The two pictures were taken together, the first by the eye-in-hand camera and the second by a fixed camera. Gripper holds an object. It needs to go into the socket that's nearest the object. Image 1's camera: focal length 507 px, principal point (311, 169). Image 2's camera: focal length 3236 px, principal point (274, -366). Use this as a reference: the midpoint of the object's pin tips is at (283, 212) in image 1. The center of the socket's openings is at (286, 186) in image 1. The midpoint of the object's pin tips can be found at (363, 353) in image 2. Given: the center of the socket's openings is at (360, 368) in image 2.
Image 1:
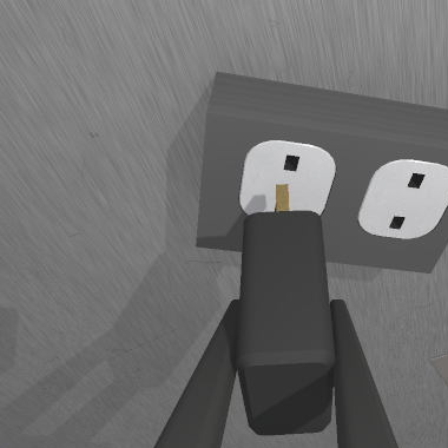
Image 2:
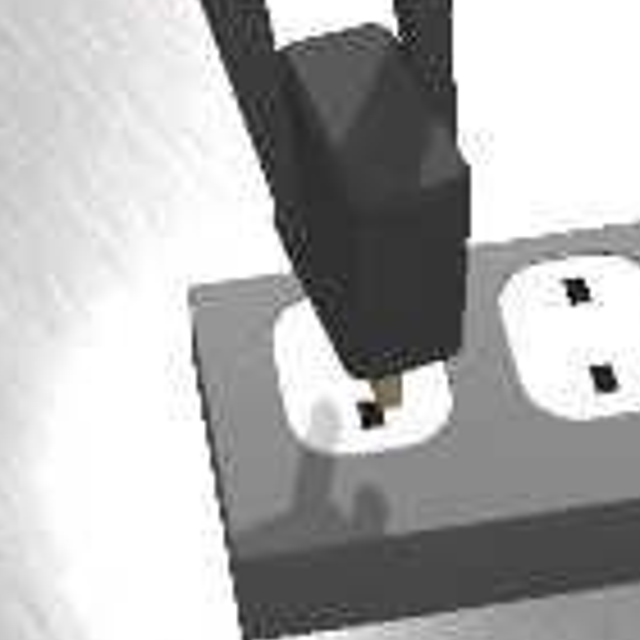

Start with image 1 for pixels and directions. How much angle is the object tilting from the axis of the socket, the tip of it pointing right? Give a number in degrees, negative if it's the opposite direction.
-2
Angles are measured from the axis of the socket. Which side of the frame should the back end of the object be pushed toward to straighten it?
Left
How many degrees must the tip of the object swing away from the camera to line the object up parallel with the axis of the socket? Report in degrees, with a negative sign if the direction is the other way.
1
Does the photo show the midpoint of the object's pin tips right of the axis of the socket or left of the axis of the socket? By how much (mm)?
Left, 0.6 mm
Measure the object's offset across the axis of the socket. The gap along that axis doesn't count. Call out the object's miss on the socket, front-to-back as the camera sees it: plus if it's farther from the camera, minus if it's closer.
+4.1 mm
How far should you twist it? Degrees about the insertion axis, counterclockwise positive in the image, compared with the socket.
-11
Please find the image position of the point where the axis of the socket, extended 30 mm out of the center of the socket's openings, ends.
(284, 252)
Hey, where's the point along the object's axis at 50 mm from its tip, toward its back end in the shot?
(286, 346)
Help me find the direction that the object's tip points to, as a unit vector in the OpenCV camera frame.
[-0.06, -0.67, 0.74]
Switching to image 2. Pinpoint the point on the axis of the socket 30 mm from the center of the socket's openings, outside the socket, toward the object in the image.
(357, 261)
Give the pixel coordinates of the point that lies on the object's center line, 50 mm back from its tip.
(370, 168)
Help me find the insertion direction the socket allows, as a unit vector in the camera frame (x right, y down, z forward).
[0.04, 0.79, 0.61]
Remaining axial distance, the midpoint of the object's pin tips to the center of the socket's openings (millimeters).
9.1 mm
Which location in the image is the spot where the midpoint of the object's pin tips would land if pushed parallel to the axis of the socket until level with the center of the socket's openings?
(364, 385)
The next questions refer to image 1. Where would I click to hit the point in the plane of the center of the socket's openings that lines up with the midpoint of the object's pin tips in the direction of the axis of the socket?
(284, 194)
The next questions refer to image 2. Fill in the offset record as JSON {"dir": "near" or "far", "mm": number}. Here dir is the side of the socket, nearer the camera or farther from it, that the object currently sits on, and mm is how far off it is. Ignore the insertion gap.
{"dir": "near", "mm": 4.1}
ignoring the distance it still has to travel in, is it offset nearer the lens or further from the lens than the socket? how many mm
nearer the lens, 4.1 mm
